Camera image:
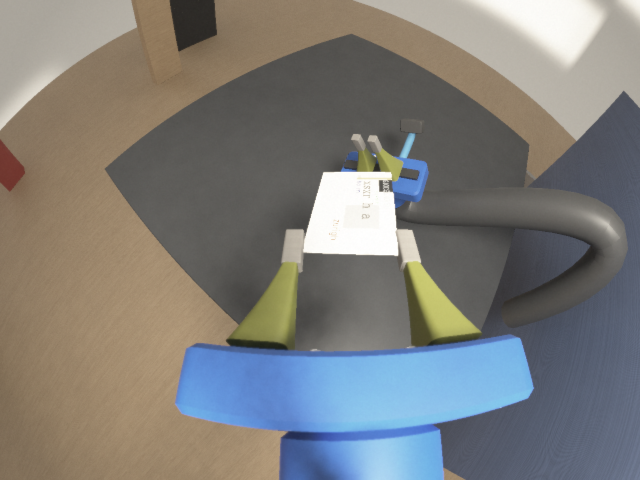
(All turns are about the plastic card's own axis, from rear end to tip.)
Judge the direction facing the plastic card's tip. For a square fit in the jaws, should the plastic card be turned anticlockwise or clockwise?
anticlockwise
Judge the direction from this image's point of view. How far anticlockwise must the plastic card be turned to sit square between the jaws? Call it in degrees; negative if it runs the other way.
-6
